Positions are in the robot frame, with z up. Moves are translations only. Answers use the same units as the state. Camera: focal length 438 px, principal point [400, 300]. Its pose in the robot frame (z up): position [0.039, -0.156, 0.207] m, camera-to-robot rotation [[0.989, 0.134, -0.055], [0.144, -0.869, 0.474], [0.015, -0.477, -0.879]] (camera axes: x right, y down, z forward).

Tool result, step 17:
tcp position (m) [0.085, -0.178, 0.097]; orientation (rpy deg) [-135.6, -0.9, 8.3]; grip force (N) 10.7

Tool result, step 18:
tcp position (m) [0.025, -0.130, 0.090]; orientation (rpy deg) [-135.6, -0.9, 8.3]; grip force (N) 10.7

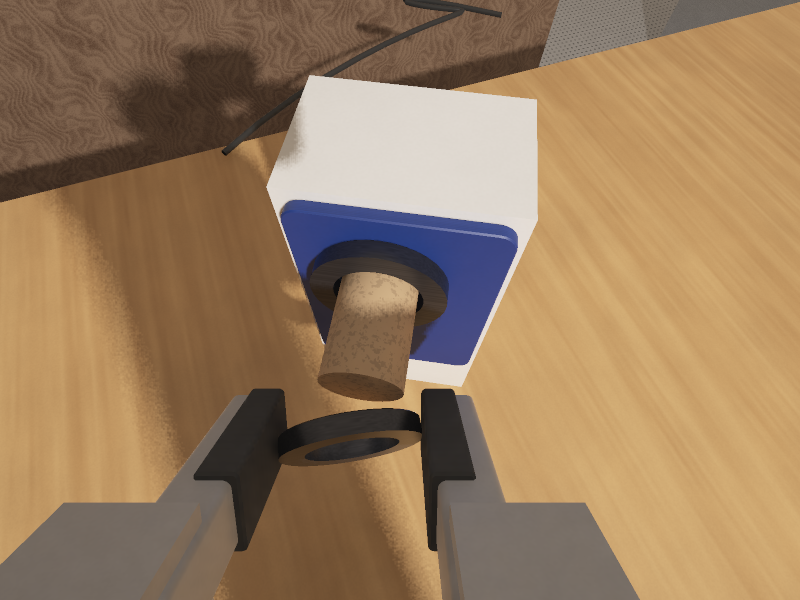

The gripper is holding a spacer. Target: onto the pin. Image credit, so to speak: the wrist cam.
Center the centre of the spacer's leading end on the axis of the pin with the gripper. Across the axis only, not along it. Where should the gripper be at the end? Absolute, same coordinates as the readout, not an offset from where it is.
[0.027, -0.130, 0.105]
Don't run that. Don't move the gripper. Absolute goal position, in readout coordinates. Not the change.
[0.025, -0.130, 0.090]
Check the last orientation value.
[-135.6, -0.9, 8.3]
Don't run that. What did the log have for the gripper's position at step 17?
[0.085, -0.178, 0.097]
